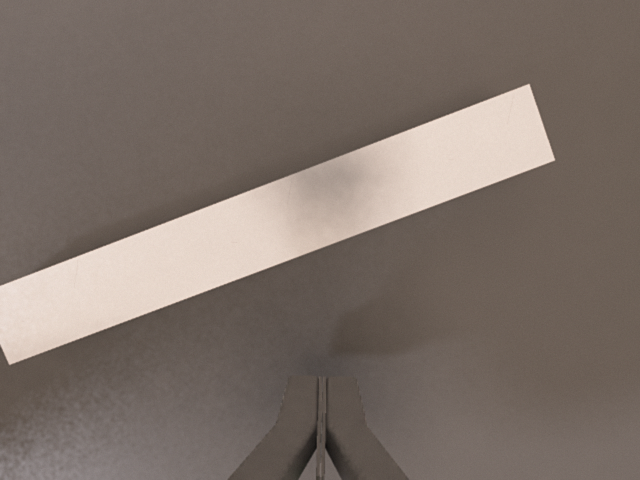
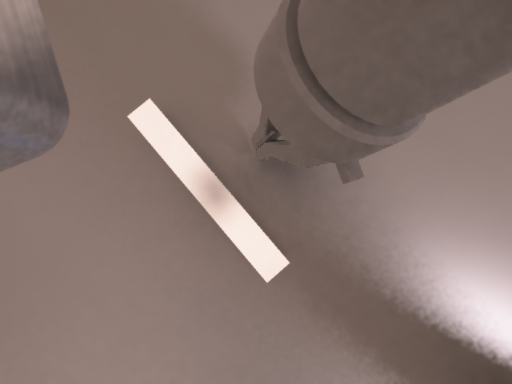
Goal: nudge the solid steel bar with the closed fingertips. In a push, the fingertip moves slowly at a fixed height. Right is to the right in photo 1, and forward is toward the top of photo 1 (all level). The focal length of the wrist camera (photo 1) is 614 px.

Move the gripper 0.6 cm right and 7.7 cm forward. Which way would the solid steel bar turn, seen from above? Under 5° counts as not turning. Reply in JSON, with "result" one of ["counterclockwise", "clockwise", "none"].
{"result": "counterclockwise"}

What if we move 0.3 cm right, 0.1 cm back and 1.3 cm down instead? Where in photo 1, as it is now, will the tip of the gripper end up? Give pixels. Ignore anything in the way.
(331, 377)

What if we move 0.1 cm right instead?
(326, 390)

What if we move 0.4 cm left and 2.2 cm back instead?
(307, 469)

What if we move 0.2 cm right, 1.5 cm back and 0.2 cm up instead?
(328, 448)
